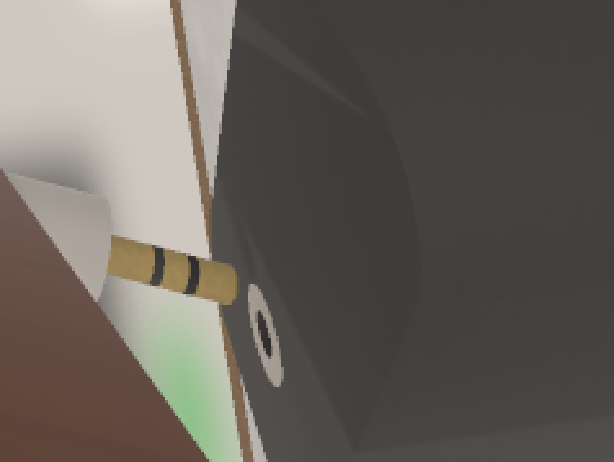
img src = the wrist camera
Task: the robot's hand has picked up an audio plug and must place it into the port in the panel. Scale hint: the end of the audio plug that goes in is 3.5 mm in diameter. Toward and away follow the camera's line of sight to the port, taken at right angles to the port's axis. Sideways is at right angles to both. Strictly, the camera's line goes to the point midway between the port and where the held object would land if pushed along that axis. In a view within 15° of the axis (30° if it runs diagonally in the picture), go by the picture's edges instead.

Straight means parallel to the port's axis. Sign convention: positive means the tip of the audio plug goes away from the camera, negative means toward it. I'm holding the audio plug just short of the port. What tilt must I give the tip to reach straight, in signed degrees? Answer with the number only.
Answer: -12
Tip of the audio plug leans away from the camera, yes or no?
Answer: Yes
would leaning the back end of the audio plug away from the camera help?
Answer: yes
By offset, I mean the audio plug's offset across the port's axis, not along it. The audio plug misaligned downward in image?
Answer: No
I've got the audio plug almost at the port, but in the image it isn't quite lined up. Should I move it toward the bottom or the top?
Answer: bottom
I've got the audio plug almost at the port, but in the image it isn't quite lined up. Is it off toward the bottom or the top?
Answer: top
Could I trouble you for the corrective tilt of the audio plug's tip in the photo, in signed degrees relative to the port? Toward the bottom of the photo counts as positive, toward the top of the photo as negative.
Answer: -17°
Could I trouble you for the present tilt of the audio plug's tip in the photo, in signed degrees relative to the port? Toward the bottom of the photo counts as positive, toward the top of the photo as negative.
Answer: +17°
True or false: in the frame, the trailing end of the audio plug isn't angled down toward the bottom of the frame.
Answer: True
